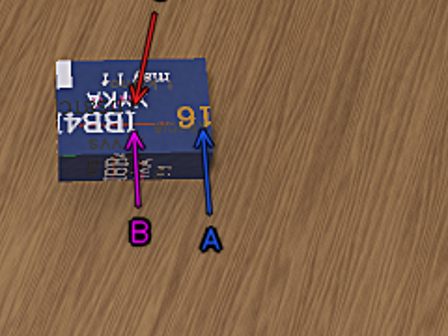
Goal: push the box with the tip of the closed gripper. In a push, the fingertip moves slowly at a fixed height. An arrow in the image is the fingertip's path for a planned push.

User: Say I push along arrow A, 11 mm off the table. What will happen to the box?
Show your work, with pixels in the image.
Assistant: The push goes from (209, 213) to (202, 131).
In the image, it goes mostly up.
The center of mass is at (131, 120).
The push's line passes right of the center of mass.
Pushing up, right of the center of mass, turns it counterclockwise.
Answer: It slides, and turns counterclockwise by about 40° (seen from above).
